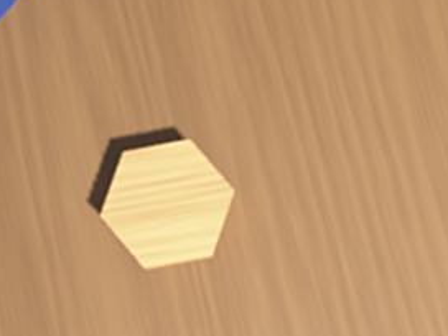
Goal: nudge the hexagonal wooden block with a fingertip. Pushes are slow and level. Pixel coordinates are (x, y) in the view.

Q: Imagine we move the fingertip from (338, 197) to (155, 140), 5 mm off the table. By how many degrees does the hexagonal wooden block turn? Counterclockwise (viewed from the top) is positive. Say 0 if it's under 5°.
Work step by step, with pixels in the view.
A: In the view, it goes mostly left.
The center of mass is at (168, 205).
The push's line passes above the center of mass.
Pushing left, above the center of mass, turns it counterclockwise.
Answer: 56
